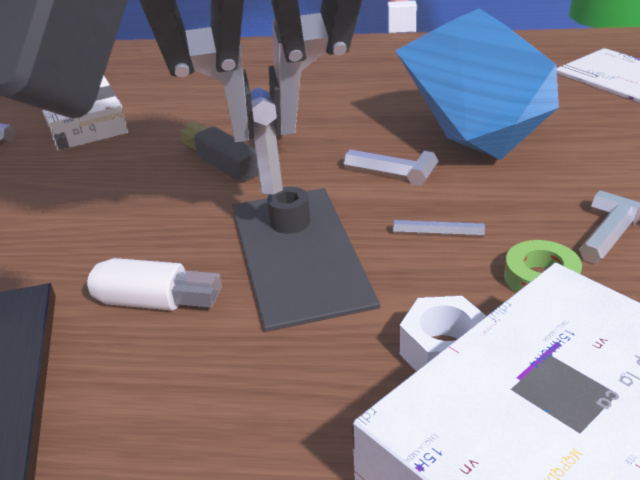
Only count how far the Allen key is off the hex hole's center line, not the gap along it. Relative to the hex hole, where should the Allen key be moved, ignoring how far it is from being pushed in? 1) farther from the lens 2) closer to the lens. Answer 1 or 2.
1
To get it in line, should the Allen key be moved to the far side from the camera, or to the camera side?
To the far side from the camera, 7.0 mm.
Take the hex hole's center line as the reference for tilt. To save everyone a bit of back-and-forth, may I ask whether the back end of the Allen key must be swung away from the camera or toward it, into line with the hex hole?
Toward
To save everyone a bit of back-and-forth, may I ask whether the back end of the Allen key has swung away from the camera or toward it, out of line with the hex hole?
Away
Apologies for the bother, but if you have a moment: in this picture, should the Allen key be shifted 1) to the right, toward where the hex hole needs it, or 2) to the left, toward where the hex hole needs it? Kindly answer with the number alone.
1
